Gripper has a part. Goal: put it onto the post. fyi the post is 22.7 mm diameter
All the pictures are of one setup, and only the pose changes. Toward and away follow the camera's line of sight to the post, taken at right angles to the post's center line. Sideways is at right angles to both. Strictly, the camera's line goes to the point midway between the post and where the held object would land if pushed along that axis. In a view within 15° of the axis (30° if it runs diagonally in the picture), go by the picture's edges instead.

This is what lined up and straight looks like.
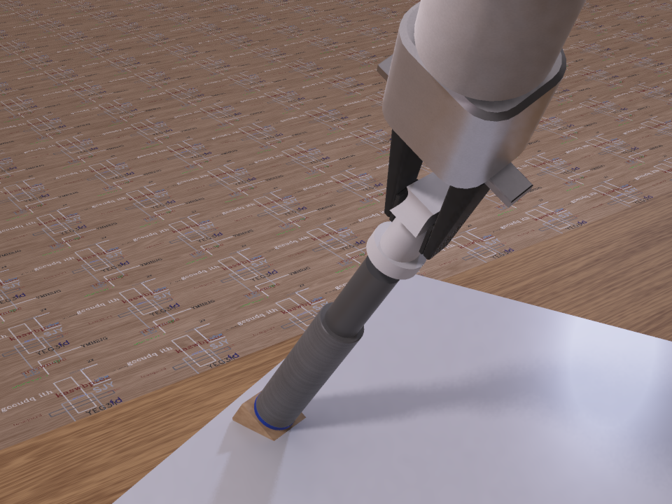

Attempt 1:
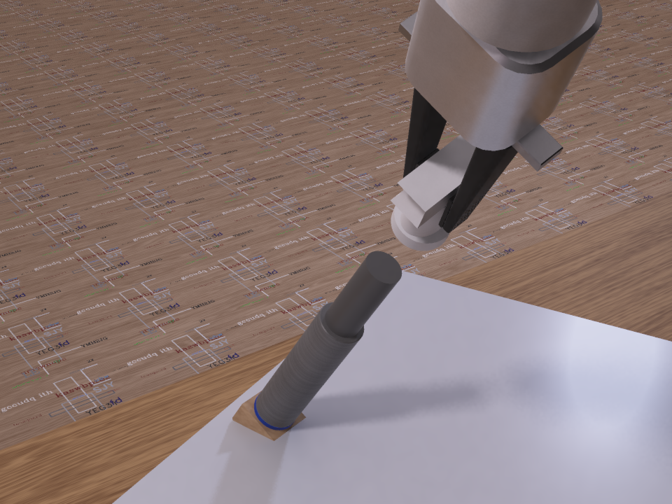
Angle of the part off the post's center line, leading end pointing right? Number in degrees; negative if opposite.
6
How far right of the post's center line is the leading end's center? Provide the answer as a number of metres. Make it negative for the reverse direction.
0.0014
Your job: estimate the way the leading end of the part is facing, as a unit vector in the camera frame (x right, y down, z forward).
[-0.13, 0.40, 0.91]

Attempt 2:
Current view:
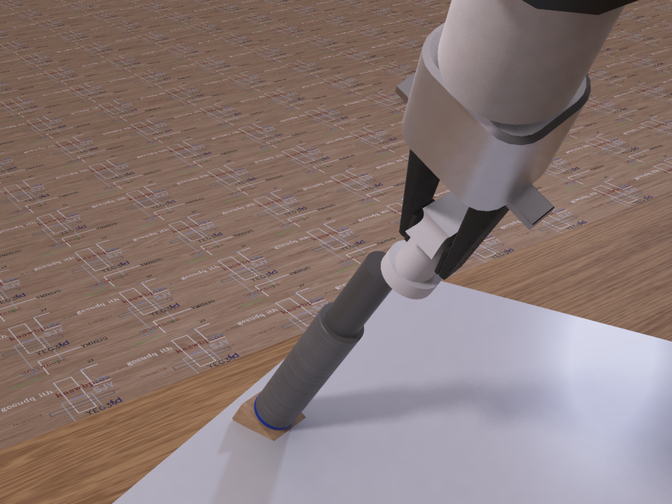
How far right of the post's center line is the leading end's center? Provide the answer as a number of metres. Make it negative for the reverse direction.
0.0128
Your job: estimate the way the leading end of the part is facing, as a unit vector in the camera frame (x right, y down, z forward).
[-0.41, 0.59, 0.70]
